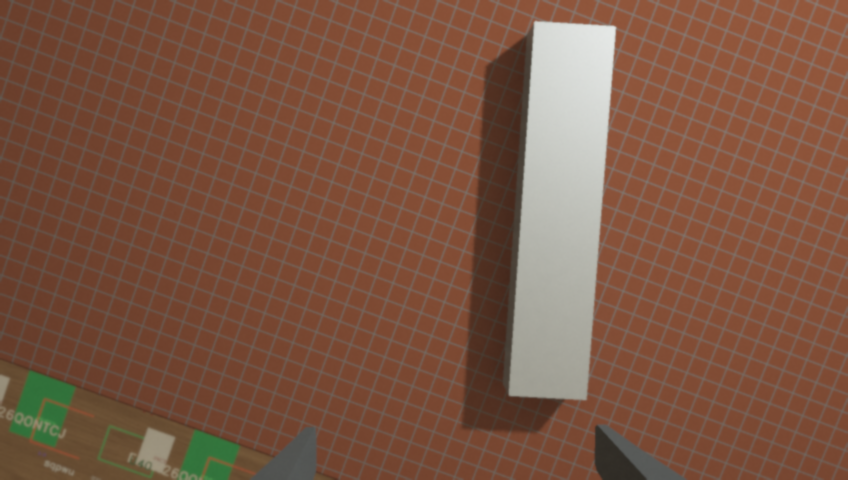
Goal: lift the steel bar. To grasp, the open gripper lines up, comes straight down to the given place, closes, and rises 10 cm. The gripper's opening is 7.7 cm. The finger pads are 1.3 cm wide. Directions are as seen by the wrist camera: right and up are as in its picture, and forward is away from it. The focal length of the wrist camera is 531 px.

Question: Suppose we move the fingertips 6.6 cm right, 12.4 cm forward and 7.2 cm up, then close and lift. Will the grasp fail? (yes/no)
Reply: no

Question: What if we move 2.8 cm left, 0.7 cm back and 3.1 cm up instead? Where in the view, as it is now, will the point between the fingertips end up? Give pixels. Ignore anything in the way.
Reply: (352, 339)

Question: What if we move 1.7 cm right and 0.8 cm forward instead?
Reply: (513, 435)

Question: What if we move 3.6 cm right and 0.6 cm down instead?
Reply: (586, 466)

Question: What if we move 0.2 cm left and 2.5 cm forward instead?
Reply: (445, 416)
